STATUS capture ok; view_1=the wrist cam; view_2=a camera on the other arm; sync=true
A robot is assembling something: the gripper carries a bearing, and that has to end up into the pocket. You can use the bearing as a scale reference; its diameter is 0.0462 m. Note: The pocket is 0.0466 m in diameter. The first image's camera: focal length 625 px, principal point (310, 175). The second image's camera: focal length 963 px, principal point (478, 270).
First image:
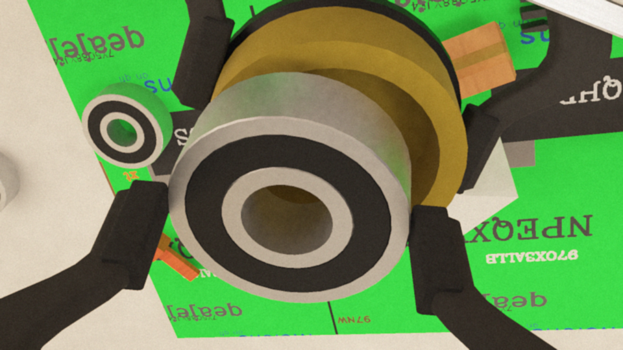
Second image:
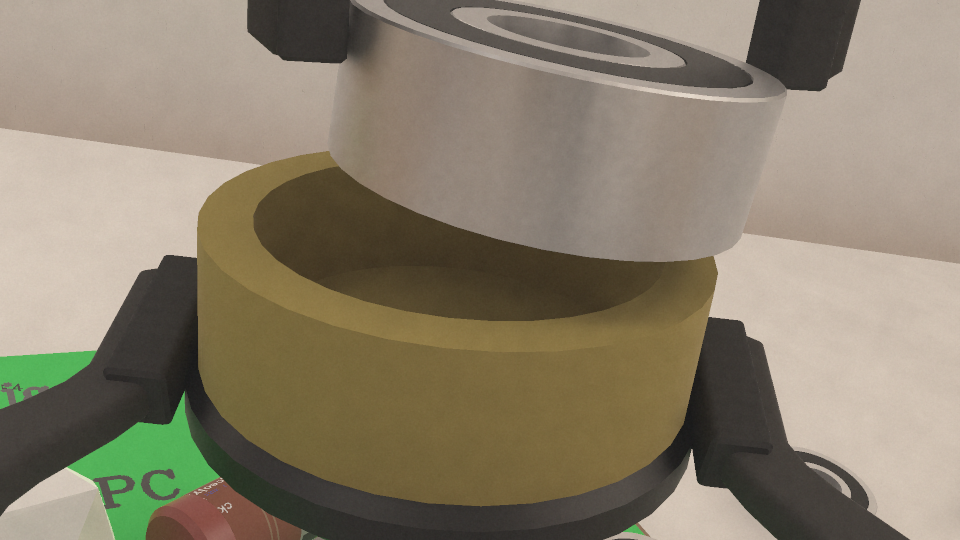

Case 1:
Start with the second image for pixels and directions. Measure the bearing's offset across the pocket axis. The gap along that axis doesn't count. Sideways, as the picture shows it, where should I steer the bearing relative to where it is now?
Further left

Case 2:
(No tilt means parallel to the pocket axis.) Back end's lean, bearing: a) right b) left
a

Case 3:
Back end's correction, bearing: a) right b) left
b

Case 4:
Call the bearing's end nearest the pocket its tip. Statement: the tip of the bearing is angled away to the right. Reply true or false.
false

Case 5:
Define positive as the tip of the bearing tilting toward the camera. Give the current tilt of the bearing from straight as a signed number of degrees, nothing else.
2

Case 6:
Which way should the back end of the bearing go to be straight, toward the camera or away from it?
Toward the camera, by 2°.

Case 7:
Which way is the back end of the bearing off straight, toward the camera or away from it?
Away from the camera, by 2°.
